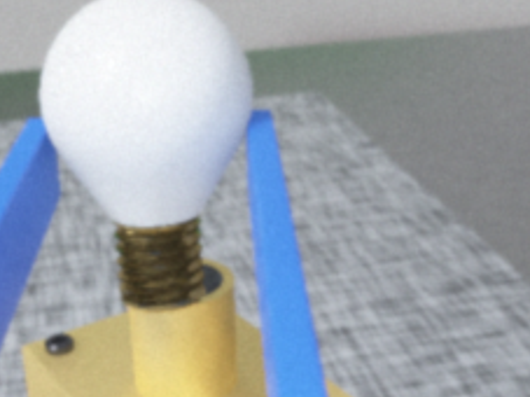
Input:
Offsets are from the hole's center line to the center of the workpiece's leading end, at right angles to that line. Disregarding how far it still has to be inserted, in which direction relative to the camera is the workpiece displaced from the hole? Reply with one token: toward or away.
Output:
toward

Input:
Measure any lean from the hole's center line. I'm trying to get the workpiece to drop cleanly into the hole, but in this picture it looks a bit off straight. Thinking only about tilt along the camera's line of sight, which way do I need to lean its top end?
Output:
Toward the camera

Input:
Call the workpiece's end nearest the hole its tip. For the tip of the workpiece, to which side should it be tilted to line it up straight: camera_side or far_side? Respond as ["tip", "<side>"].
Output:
["tip", "far_side"]

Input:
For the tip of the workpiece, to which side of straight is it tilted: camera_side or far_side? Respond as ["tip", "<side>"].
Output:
["tip", "camera_side"]

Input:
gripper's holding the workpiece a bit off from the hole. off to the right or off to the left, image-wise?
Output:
to the left

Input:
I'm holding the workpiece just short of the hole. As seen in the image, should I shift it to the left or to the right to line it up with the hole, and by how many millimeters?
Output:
To the right, 3.1 mm

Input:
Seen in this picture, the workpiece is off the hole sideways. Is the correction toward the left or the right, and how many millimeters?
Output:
Toward the right, 3.1 mm
